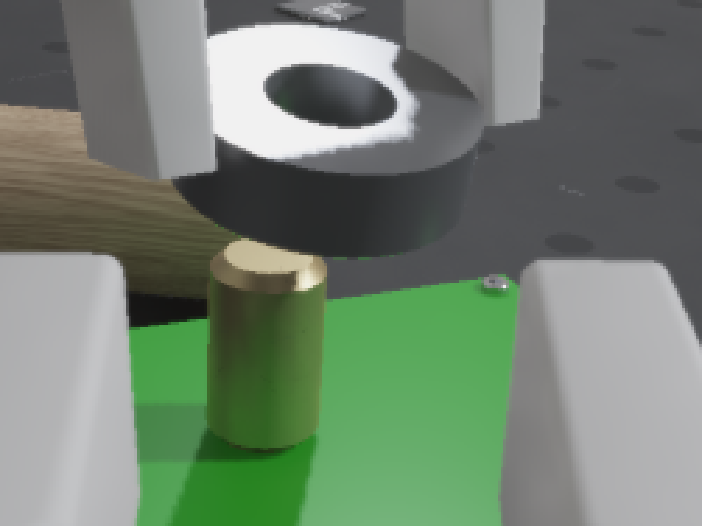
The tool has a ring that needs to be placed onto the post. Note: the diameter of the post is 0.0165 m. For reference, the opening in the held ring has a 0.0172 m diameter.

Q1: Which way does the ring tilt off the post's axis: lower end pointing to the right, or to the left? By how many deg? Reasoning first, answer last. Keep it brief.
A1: Lower end at (316, 175)
10 mm back along its center line: (328, 107)
If it were straight, that would be at (320, 102)
The difference has a component of 7.8 px to the right
At about 7.93 px/mm, that's 7.8 / 7.93 = 1.0 mm
Its top leans asin(1.0 / 10) = 6° that way, so its lower end points to the left
Answer: 6° left
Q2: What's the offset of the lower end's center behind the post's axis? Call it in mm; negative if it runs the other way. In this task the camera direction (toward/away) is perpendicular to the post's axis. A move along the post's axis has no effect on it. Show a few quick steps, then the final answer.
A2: Lower end at (316, 175), post at (269, 254)
Gap along the axis ≈ 15.8 mm
Pushed straight on, it lands at (311, 286)
Its miss has a component of 29.9 px toward the viewer
Scale that way ≈ 3.07 px/mm
Offset = 29.9 / 3.07 = 9.7 mm
Answer: -9.7
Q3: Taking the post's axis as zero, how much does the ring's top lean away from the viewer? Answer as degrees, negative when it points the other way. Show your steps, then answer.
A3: Lower end at (316, 175)
10 mm back along its center line: (328, 107)
If it were straight, that would be at (320, 102)
The difference has a component of 3.8 px toward the viewer
At about 2.57 px/mm, that's 3.8 / 2.57 = 1.5 mm
Its top leans asin(1.5 / 10) = 9° that way, so its lower end points away from the viewer
Answer: -9
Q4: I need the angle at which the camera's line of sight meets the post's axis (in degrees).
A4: 66
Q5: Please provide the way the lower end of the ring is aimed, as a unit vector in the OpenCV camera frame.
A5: [-0.16, 0.82, 0.54]
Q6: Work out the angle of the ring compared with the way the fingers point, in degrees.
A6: 22
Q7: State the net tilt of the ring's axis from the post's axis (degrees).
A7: 10
